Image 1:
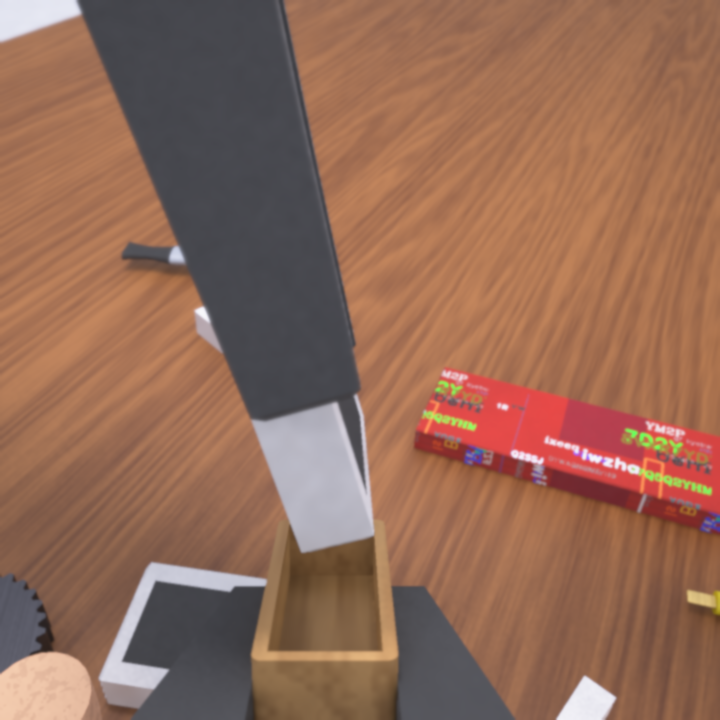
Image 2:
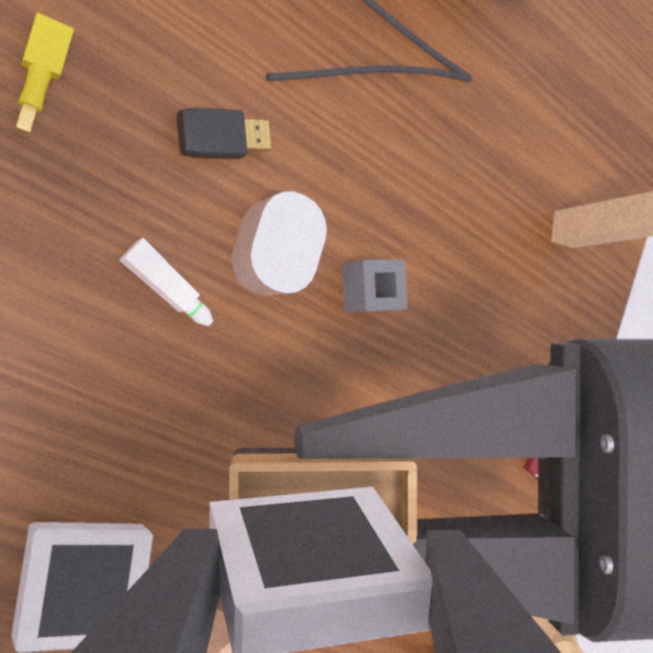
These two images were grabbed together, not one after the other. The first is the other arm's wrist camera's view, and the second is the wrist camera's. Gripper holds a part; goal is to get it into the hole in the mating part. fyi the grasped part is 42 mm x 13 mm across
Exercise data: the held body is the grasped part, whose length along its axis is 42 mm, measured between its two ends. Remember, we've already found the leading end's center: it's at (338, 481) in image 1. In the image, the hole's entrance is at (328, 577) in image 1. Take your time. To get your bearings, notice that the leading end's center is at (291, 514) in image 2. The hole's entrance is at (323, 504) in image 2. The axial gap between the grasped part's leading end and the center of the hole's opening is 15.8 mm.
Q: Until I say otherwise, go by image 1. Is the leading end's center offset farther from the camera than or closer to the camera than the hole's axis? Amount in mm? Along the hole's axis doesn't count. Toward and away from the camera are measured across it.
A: farther, 9 mm
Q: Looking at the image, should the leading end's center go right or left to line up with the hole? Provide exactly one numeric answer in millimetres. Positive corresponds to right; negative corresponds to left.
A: -2
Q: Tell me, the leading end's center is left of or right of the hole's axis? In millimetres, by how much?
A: right, 2 mm
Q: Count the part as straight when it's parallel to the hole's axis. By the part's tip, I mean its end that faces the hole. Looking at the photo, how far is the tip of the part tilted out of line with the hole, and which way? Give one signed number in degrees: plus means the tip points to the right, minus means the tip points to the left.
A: 15.7°
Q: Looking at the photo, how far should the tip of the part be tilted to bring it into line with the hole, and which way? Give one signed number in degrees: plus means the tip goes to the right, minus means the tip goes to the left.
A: -15.7°
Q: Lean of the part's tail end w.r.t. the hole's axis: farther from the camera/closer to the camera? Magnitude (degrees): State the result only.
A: closer, 12.2°
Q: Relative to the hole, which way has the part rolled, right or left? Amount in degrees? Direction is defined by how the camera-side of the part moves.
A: 0.0°
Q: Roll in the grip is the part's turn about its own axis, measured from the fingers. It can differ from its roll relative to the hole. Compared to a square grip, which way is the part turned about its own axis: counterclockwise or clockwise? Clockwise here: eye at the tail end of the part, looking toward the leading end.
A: clockwise
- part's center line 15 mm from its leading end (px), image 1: (316, 417)
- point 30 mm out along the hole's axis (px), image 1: (328, 427)
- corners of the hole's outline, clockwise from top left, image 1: (289, 524), (373, 524), (382, 651), (267, 651)
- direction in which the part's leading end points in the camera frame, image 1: [0.26, 0.87, 0.42]
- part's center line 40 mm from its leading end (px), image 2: (336, 616)
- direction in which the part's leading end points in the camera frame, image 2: [-0.27, -0.28, 0.92]
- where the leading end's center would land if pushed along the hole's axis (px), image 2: (290, 498)
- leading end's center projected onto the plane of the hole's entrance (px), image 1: (338, 555)
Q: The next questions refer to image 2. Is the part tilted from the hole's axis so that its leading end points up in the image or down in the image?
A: up
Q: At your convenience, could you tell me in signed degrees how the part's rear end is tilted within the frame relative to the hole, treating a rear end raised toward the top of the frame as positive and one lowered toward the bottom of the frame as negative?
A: -15.5°
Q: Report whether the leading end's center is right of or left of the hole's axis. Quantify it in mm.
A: left, 9 mm
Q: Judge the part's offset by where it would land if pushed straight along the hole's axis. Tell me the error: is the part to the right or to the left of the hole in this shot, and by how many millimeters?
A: To the left, 9 millimeters
